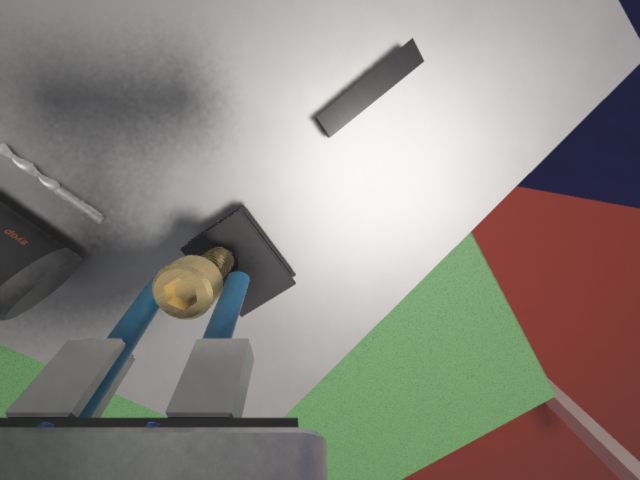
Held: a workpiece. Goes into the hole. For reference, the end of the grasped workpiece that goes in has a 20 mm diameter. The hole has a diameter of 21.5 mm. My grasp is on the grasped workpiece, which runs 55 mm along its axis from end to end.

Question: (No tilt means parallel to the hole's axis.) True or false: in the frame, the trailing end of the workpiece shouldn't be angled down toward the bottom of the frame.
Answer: False
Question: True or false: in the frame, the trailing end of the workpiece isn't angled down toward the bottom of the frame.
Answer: True
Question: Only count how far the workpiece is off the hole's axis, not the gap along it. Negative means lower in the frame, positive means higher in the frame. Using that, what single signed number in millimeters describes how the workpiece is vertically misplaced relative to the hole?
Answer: +6 mm
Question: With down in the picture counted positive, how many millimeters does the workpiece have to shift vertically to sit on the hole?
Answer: 6 mm
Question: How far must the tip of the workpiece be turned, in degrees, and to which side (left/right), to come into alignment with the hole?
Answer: 5 degrees, left
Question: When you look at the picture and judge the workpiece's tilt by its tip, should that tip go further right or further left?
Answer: The tip should go further left.
